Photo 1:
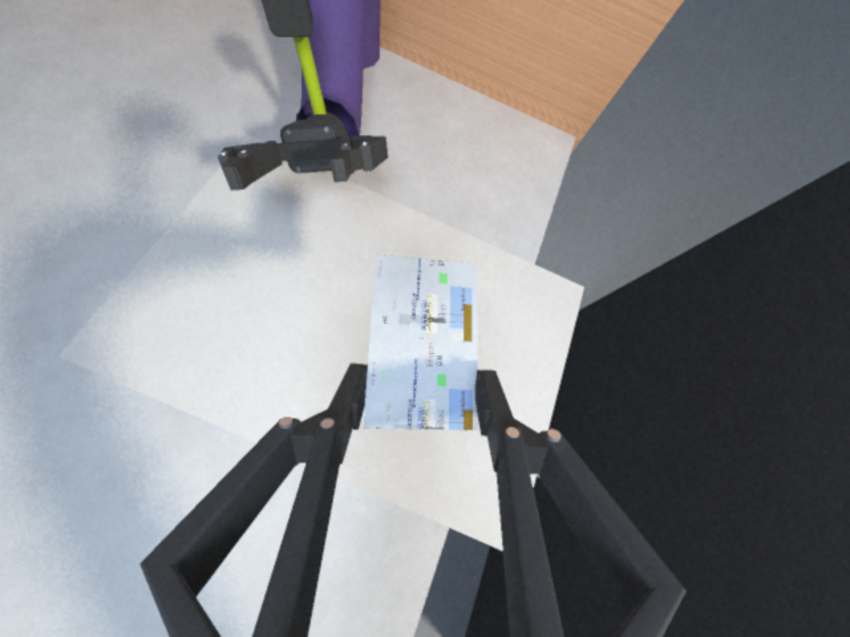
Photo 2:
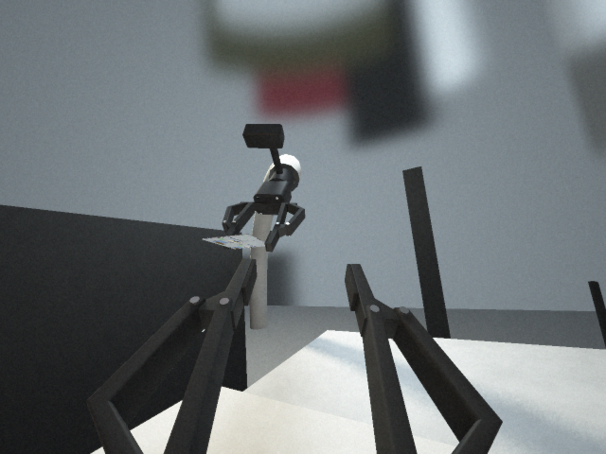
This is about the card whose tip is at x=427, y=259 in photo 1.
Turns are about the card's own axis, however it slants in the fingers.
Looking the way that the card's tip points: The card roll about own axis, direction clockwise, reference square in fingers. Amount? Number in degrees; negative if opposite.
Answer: 8
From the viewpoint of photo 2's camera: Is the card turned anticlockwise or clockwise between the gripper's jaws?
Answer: Anticlockwise
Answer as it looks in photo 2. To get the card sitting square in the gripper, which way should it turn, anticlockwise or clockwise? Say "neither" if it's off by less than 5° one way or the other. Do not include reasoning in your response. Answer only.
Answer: Clockwise
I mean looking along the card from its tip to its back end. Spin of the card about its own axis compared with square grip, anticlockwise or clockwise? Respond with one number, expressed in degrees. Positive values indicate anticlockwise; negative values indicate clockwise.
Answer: 8
